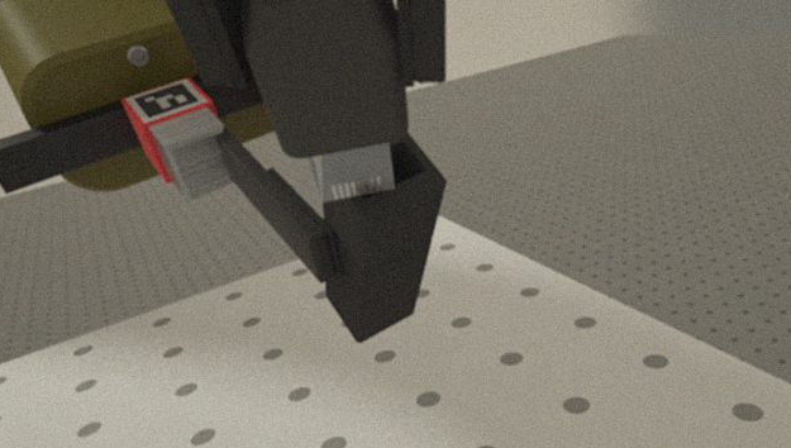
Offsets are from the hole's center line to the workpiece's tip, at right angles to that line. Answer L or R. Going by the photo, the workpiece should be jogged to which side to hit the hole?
R
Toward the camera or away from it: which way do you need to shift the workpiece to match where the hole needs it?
Away
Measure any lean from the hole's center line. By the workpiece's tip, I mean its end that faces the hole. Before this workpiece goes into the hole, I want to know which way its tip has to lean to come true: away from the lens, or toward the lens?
Toward the lens
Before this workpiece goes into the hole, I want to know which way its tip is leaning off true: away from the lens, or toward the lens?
Away from the lens
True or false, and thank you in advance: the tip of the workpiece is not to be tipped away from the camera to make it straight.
True
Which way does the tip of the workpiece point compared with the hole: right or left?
Right
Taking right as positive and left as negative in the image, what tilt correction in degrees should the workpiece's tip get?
-9°
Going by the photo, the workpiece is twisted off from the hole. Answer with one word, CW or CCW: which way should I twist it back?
CCW
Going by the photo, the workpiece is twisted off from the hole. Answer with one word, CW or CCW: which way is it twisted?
CW
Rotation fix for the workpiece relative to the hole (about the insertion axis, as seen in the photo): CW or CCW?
CCW
